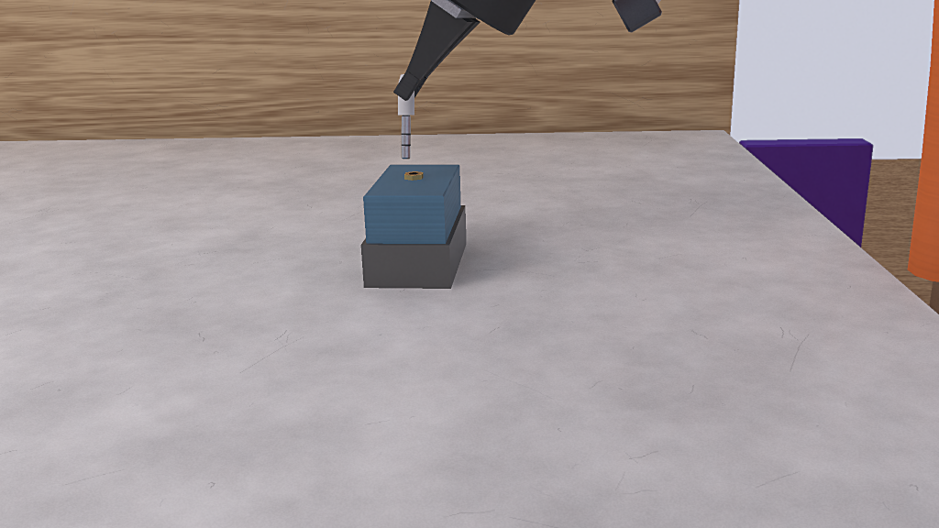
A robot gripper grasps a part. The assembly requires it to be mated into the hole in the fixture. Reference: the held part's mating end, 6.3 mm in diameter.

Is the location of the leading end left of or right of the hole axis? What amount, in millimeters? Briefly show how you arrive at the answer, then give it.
Leading end at [405, 158], hole at [413, 173]
Gap along the axis ≈ 12.0 mm
Pushed straight in, it lands at [406, 175]
Its miss has a component of 7.0 px left
Scale that way ≈ 1.43 px/mm
Offset = 7.0 / 1.43 = 4.9 mm
Answer: 4.9 mm left

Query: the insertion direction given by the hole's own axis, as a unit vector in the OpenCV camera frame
[0.02, 0.95, 0.33]

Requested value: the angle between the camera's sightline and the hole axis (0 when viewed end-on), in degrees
77
